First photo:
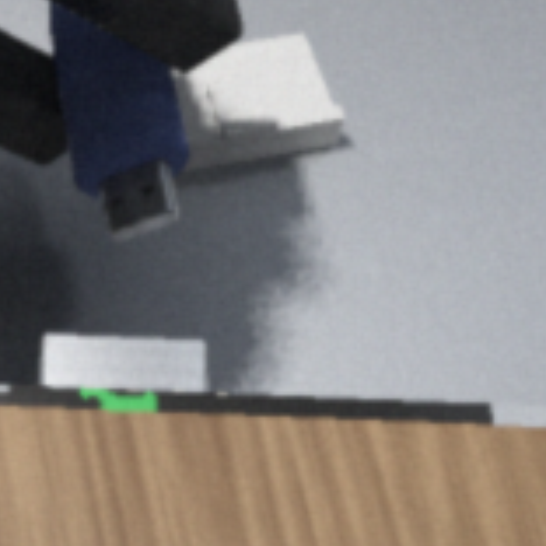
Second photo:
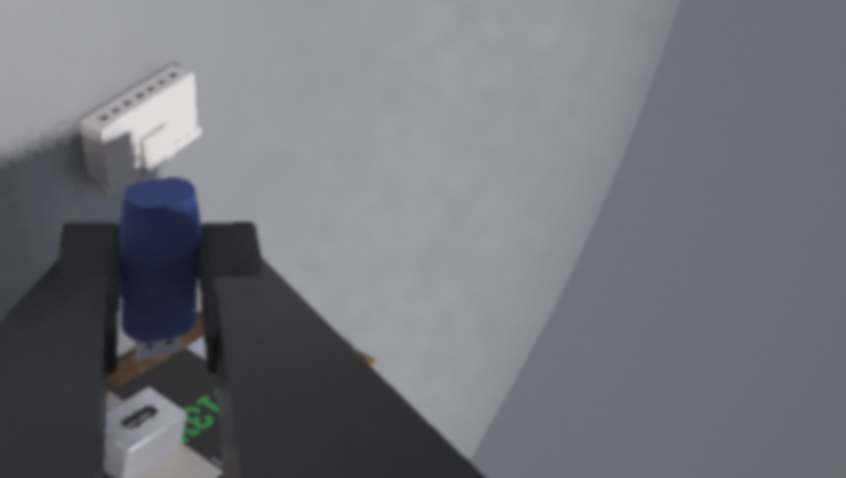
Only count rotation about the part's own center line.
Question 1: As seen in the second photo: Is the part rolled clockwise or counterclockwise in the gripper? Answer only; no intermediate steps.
Counterclockwise
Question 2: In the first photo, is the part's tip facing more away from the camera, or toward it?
Toward
